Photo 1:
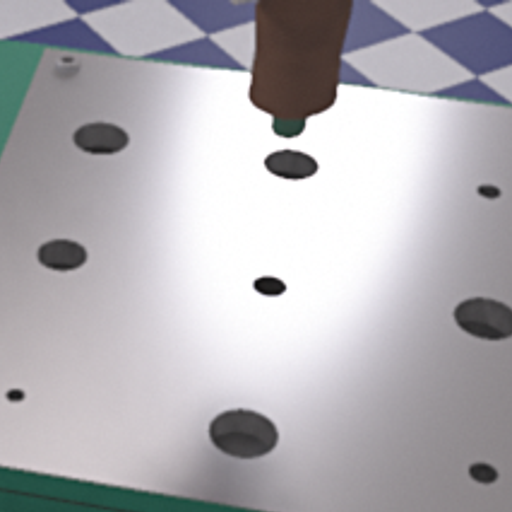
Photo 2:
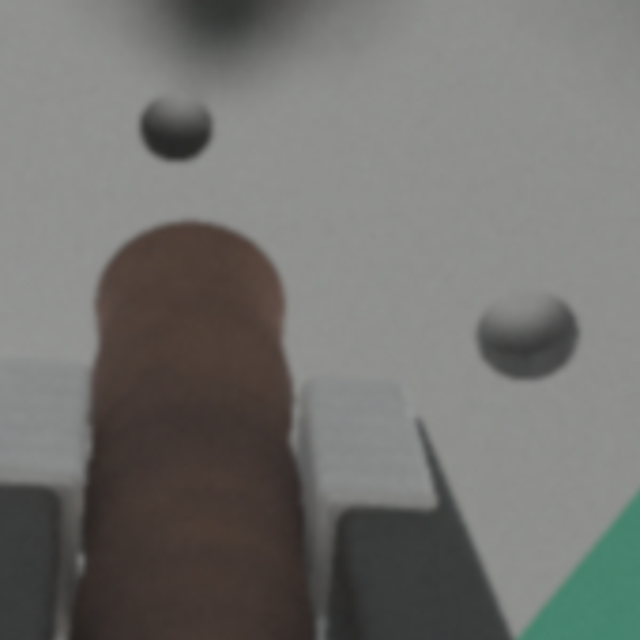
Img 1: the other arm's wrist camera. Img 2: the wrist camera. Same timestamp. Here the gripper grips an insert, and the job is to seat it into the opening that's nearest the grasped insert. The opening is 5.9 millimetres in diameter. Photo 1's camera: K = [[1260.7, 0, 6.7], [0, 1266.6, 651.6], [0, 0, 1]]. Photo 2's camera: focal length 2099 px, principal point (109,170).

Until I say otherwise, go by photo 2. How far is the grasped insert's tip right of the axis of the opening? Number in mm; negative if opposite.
2.2
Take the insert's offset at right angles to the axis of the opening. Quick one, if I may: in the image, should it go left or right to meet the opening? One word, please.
left
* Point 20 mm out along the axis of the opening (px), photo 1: (293,173)
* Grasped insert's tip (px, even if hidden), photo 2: (189,270)
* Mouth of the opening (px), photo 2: (176,128)
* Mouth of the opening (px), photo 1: (269,286)
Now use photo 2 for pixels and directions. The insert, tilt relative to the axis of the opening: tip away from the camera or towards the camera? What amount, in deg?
Towards, 2.4°
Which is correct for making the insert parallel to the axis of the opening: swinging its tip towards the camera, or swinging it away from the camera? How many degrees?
Away, 2.4°
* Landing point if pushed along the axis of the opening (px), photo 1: (256,288)
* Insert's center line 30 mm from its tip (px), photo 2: (192,521)
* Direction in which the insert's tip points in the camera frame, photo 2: [0.03, -0.41, 0.91]
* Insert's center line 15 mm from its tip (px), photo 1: (301,23)
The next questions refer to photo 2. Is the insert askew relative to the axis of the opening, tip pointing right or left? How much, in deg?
Left, 3.0°
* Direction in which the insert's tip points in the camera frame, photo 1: [0.06, 0.61, 0.79]
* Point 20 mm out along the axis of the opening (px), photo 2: (162,227)
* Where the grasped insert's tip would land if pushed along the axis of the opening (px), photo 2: (204,129)
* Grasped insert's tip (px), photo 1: (287,130)
